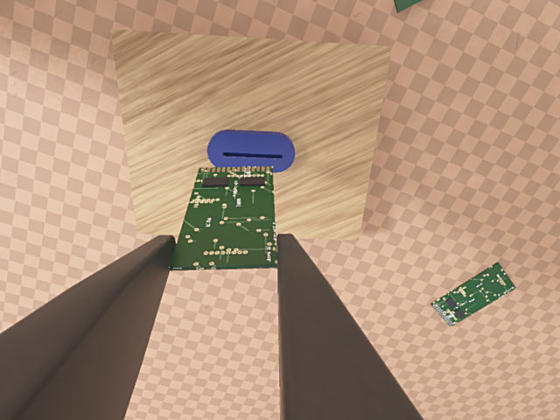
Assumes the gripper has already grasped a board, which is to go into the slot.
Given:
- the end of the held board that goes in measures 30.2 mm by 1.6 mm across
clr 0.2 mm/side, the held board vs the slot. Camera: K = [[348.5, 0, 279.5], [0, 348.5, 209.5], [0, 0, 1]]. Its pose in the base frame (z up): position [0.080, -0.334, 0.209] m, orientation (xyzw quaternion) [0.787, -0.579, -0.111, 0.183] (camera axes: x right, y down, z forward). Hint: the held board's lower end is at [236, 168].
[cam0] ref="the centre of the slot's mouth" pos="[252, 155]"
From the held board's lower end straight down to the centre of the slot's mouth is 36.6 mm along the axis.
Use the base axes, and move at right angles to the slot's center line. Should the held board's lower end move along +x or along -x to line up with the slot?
-x
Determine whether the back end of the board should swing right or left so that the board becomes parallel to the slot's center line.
left
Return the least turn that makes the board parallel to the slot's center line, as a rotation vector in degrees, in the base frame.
[-4, 11, 0]
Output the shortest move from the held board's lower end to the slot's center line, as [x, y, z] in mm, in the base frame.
[-3.2, -6.8, 0.0]
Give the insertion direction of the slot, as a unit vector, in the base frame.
[0.00, 0.00, -1.00]
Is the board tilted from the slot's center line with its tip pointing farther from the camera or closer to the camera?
closer
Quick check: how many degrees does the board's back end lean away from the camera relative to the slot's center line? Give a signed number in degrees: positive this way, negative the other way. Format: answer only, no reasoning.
11
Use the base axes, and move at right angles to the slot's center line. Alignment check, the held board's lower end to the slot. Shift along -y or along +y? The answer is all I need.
-y
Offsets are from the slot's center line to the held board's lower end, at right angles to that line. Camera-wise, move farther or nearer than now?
Farther
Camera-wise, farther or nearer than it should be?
Nearer
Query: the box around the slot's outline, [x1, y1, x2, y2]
[222, 152, 282, 158]
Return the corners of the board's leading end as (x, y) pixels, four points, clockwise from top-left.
[199, 167], [272, 166], [272, 169], [199, 170]
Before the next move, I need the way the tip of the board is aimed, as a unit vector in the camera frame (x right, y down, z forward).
[-0.04, -0.59, 0.80]
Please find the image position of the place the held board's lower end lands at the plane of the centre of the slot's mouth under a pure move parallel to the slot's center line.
[241, 146]
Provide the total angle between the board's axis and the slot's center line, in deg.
12°
